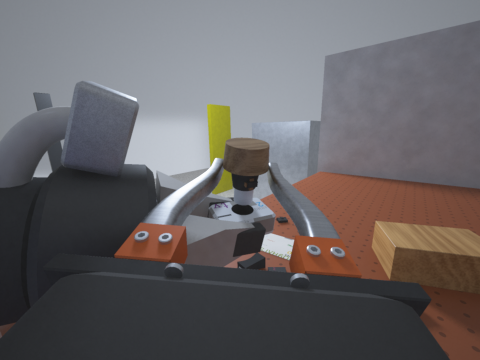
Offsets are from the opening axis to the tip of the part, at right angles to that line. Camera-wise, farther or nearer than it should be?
Farther
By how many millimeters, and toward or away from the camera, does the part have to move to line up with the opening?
7.7 mm toward the camera.
